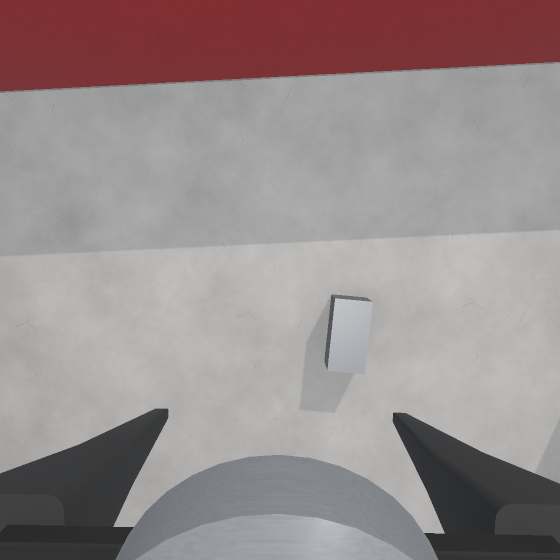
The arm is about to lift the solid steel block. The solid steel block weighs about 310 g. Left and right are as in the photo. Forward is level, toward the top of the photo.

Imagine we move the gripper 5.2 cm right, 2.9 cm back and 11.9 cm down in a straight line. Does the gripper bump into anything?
No.
